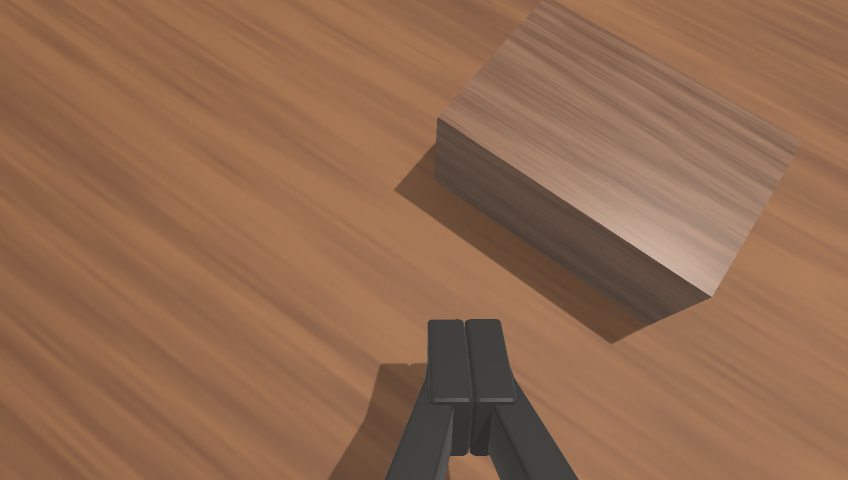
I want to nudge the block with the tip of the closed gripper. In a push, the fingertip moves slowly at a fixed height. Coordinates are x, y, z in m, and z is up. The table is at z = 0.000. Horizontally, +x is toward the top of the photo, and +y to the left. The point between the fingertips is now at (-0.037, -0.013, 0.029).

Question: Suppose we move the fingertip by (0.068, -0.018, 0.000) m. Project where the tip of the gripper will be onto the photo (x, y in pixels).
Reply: (518, 101)

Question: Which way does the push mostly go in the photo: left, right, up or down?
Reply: up

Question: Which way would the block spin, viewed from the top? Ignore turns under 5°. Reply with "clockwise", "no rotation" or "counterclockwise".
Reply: clockwise

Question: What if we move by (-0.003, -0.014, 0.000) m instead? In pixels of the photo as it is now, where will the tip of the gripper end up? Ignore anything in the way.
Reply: (524, 360)

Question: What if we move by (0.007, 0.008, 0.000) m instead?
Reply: (427, 316)
